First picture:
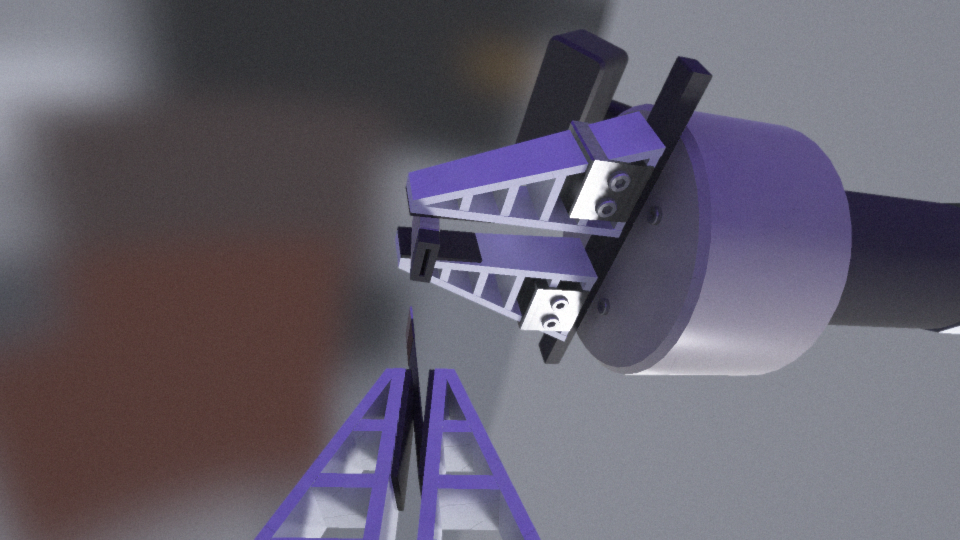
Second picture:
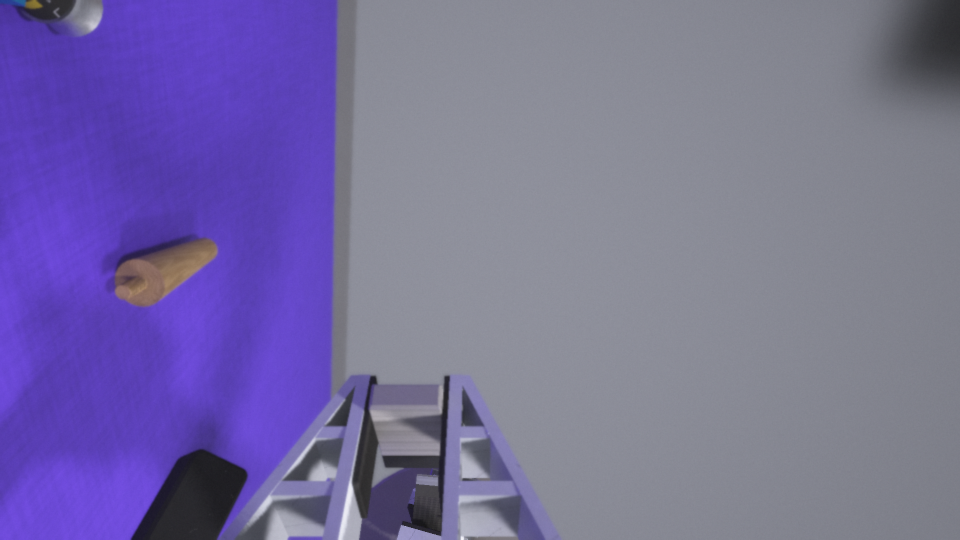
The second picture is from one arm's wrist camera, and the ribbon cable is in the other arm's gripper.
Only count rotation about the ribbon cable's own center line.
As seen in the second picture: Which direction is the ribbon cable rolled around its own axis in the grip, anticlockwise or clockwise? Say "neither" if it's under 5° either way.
Anticlockwise
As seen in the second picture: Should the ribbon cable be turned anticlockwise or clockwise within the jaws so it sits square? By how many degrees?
Clockwise, 11°
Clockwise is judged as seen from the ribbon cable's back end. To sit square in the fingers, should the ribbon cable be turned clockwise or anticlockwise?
Anticlockwise
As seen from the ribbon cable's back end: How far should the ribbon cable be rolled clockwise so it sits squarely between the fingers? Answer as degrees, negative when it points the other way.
-11
